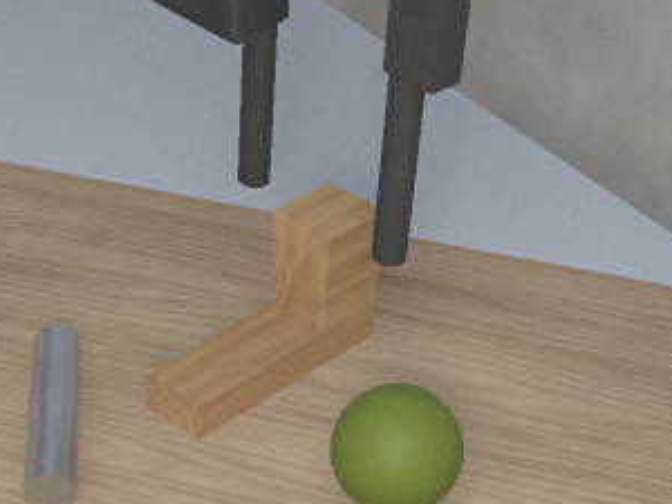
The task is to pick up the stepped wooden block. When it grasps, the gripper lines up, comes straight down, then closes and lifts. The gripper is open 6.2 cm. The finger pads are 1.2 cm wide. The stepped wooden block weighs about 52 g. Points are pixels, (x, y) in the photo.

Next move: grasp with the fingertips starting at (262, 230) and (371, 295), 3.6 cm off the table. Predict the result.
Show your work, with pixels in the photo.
Way in: clear.
The fingers overlap it by 2.4 cm from their tips.
Width at the pads: 2.8 cm
Once gripped, the pads press on it about 5° from head-on.
Weight: about 52 g
Center of mass: (291, 309), 1.5 cm horizontally from the middle of where it's gripped
The pads can hold that.
Answer: It's held firmly, and lifts cleanly.
